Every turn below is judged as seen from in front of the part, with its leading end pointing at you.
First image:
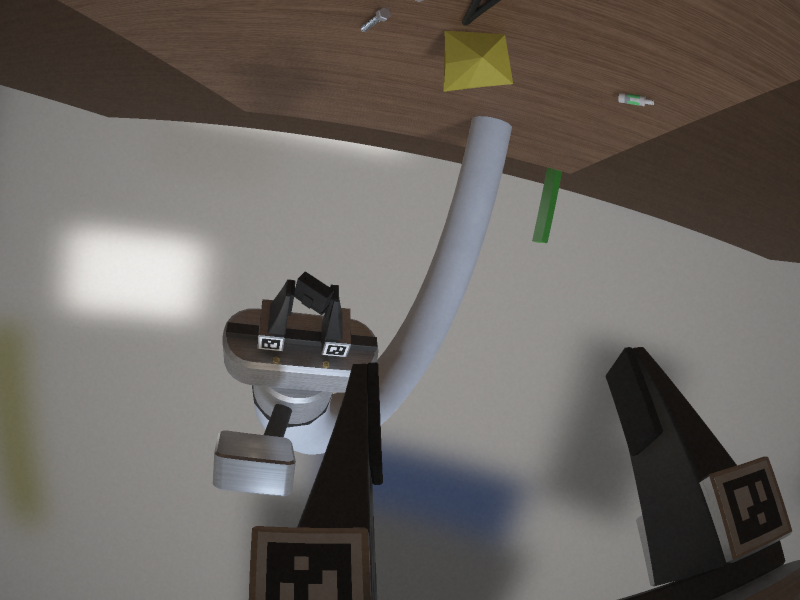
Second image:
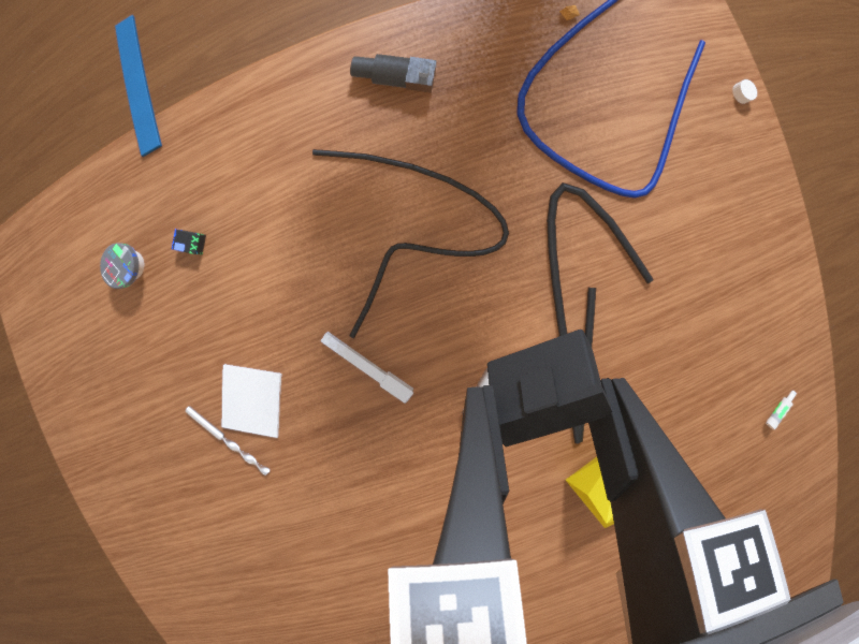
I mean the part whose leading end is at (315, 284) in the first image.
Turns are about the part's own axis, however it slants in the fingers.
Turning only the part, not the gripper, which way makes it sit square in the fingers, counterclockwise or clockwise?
counterclockwise
